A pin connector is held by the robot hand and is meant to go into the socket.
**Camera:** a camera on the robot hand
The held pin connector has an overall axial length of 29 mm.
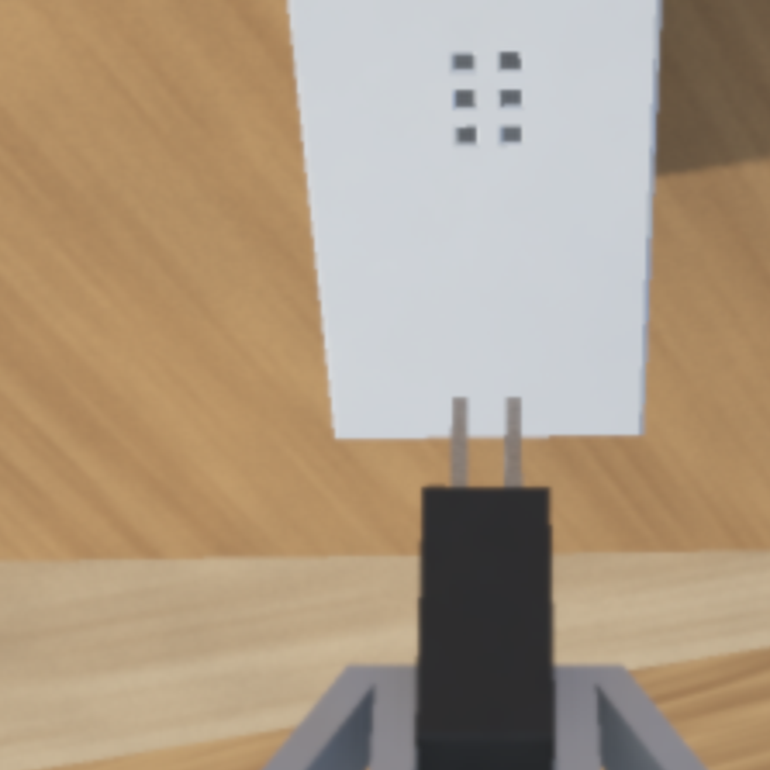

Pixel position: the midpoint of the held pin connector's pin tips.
(486, 439)

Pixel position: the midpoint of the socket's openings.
(488, 100)

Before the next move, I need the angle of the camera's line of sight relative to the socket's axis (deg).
38

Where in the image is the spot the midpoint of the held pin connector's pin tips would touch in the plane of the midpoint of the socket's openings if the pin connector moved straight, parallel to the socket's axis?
(487, 119)

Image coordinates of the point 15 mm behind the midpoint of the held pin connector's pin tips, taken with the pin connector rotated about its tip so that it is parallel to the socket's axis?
(485, 614)

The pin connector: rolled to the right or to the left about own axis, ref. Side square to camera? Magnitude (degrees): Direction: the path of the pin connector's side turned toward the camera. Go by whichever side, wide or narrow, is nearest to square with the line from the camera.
0°

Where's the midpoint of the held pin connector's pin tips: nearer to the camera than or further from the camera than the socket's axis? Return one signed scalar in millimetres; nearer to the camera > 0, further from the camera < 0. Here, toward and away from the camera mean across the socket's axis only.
-2

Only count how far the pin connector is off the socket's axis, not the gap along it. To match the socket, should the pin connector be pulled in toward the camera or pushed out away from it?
Pulled in

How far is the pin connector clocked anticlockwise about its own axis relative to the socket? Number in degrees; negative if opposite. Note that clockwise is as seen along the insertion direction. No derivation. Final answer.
-2

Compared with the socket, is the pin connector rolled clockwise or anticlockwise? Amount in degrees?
2° clockwise

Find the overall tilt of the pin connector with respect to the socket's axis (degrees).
0
